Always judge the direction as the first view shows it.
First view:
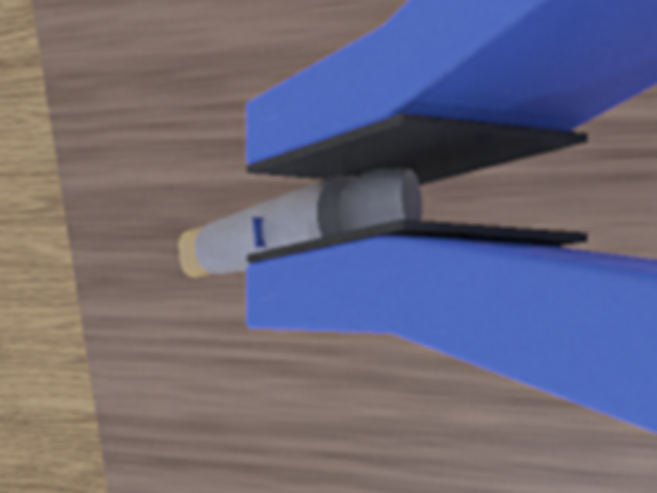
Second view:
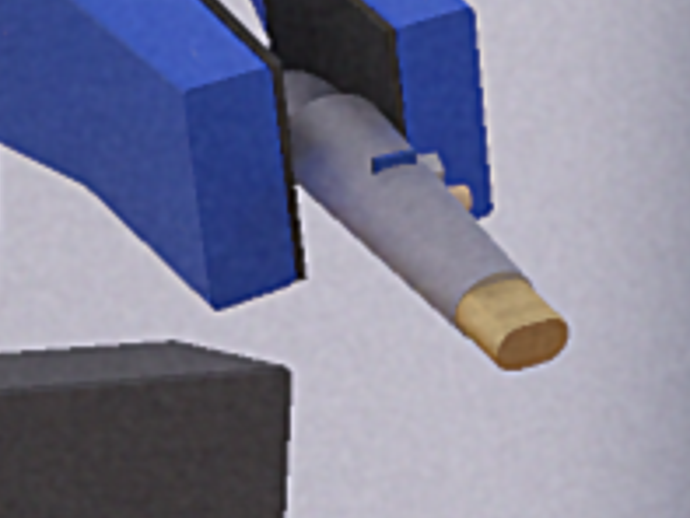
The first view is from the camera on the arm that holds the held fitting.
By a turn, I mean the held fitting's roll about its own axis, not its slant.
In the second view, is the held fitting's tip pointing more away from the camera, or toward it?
toward
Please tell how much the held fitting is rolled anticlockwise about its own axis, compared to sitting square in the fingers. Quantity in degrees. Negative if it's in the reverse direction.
6
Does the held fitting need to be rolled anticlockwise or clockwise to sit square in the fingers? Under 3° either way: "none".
clockwise
